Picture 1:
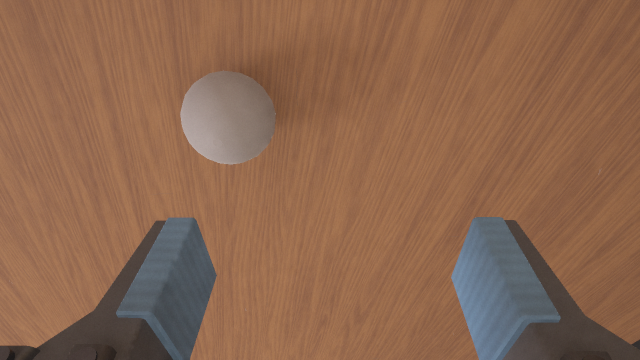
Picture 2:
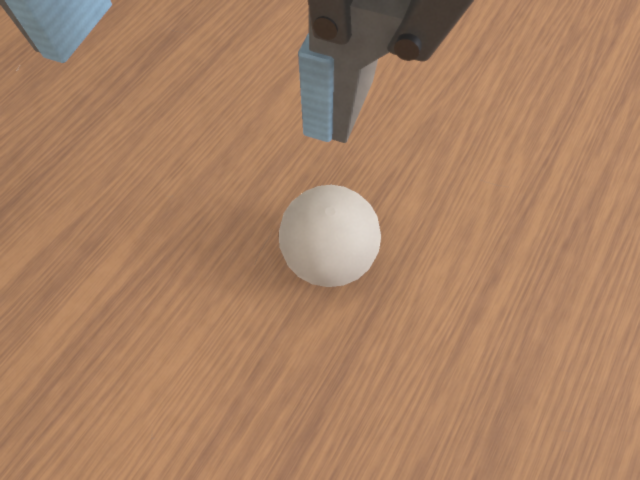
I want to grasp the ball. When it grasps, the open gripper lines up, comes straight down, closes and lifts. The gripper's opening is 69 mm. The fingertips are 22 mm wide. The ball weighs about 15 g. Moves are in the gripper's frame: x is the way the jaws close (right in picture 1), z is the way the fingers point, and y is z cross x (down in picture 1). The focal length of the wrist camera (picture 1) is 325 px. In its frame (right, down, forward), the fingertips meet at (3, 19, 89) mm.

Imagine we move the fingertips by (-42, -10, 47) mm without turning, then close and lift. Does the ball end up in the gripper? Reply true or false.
false

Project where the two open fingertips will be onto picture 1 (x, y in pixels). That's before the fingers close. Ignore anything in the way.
(129, 131) and (312, 129)

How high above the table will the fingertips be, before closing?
30 mm

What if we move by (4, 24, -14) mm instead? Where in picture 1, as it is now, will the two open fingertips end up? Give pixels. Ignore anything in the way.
(225, 340) and (468, 344)

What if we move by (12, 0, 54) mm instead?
(275, 144) and (447, 142)

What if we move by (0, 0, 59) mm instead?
(249, 138) and (415, 136)

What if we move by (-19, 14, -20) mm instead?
(125, 344) and (393, 348)

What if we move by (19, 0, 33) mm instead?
(286, 176) and (485, 175)

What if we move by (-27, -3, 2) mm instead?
(111, 234) and (358, 234)

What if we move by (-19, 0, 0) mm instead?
(142, 248) and (391, 248)
